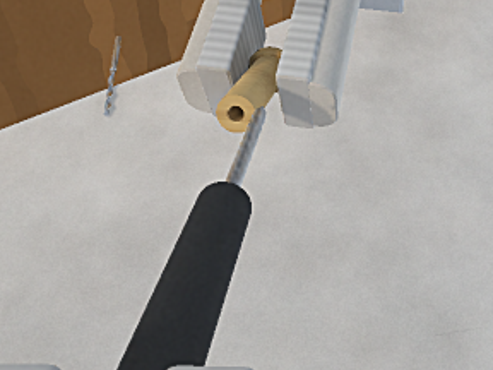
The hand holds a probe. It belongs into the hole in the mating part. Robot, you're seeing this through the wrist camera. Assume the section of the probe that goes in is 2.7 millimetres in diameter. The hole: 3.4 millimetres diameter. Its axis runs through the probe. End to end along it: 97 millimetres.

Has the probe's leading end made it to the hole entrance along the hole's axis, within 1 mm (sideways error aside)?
Yes

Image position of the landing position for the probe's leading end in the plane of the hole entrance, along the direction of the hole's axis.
(263, 106)

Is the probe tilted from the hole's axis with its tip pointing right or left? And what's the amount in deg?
7° left

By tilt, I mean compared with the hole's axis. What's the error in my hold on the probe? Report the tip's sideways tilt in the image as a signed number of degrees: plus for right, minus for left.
-7°

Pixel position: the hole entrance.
(235, 114)

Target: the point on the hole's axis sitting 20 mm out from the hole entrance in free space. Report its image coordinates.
(200, 158)

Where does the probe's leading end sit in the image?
(262, 106)

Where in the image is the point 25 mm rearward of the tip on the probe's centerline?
(240, 165)

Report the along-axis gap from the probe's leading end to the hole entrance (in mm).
0

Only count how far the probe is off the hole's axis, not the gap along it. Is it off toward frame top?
Yes

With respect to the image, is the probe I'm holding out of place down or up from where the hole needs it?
up
